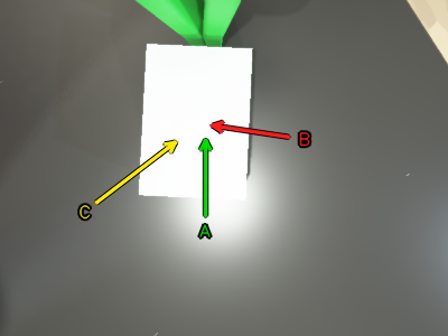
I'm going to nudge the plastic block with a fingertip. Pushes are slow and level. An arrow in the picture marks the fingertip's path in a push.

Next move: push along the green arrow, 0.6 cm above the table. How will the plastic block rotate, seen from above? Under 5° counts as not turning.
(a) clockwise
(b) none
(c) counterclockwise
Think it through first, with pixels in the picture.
The push goes from (205, 215) to (205, 140).
In the picture, it goes mostly up.
The center of mass is at (201, 123).
The push's line passes through the center of mass.
Pushing up, through the center of mass, slides it with almost no turn.
Answer: b
